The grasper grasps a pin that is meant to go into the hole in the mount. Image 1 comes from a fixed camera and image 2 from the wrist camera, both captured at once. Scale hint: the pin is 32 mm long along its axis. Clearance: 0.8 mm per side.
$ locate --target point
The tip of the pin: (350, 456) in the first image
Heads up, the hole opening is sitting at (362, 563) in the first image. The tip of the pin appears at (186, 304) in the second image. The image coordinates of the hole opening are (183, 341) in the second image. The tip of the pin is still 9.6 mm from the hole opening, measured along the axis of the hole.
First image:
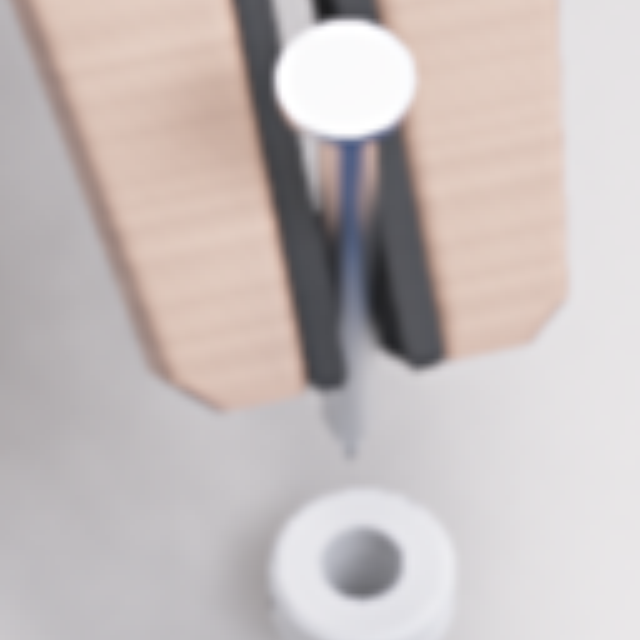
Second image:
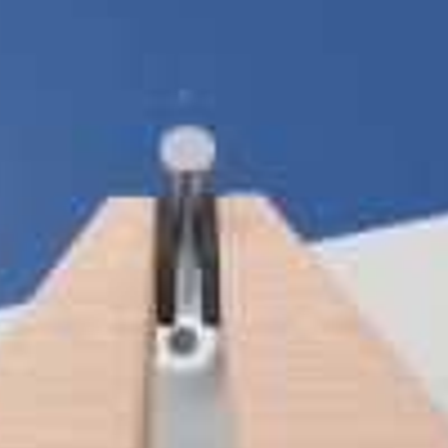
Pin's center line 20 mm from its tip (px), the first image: (347, 223)
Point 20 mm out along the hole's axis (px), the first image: (362, 339)
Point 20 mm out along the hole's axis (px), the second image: (181, 256)
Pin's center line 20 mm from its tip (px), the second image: (187, 211)
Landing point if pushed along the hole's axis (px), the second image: (187, 343)
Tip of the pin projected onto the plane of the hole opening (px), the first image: (350, 561)

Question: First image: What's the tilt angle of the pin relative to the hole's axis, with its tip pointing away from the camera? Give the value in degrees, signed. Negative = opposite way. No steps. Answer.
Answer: 0
